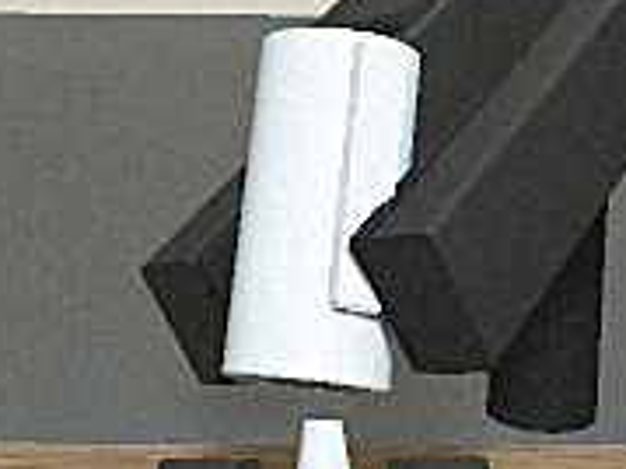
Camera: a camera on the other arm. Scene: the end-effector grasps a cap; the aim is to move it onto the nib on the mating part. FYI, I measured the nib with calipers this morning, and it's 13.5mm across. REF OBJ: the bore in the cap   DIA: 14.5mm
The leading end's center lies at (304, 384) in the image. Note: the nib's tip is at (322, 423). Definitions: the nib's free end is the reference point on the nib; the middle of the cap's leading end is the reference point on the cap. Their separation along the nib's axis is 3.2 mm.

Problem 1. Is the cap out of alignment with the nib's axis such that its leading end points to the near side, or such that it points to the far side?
near side
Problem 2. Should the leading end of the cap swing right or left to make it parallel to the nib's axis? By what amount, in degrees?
7 degrees right
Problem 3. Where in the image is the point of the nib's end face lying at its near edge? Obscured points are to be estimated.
(322, 427)
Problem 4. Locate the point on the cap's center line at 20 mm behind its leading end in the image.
(324, 203)
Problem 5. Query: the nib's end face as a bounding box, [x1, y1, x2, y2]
[303, 420, 341, 427]
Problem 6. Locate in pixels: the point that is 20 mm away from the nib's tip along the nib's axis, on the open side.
(320, 232)
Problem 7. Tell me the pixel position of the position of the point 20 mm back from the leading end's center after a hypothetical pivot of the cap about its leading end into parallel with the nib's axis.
(303, 199)
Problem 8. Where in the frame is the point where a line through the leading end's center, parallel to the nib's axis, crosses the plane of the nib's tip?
(305, 414)
